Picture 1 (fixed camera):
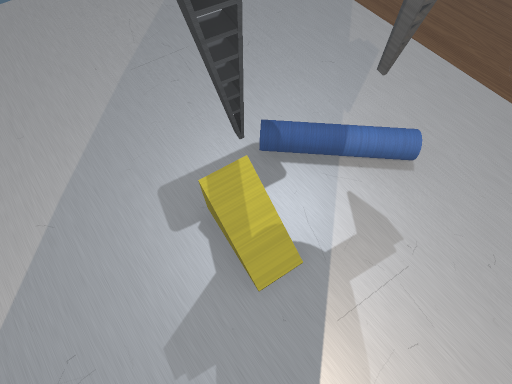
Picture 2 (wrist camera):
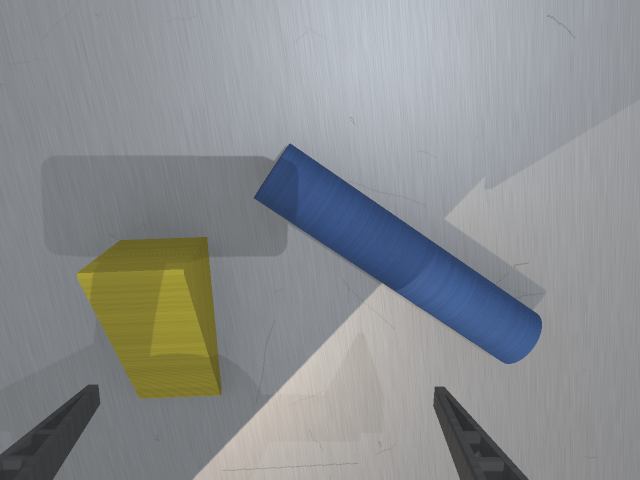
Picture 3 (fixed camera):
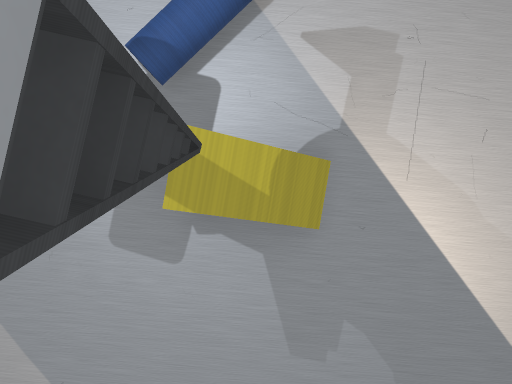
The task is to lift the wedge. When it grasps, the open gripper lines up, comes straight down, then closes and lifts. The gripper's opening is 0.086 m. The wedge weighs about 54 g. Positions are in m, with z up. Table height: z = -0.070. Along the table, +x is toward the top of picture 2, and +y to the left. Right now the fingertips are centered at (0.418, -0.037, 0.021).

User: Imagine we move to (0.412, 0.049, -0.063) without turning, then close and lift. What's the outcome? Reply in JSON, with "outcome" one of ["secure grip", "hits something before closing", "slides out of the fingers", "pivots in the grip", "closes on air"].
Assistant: {"outcome": "hits something before closing"}

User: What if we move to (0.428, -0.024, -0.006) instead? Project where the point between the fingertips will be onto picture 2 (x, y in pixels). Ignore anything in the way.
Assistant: (232, 315)

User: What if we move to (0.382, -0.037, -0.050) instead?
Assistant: (283, 377)

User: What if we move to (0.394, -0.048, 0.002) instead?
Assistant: (310, 429)

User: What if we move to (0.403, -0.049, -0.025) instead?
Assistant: (314, 359)
